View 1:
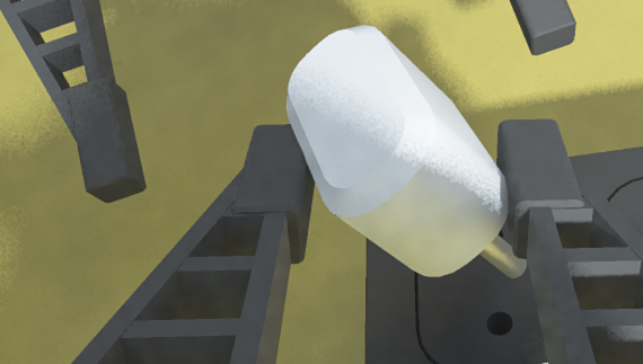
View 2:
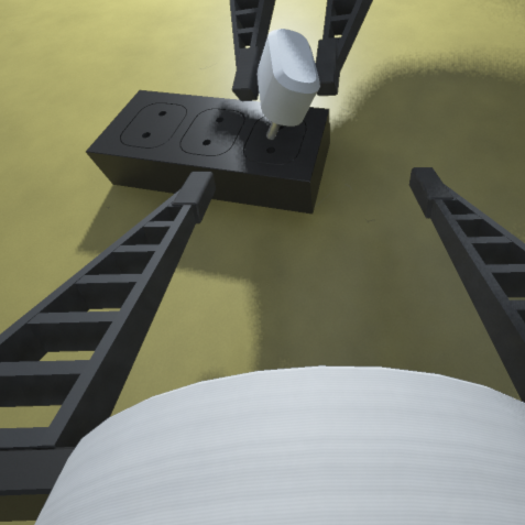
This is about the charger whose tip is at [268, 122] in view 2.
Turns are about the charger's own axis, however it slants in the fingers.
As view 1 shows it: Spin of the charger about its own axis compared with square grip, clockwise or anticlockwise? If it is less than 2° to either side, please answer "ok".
anticlockwise

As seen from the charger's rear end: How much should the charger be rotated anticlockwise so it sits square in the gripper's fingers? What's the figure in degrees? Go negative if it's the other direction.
-22.8

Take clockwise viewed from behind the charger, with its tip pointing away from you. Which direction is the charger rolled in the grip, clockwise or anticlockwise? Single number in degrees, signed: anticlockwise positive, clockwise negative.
22.8
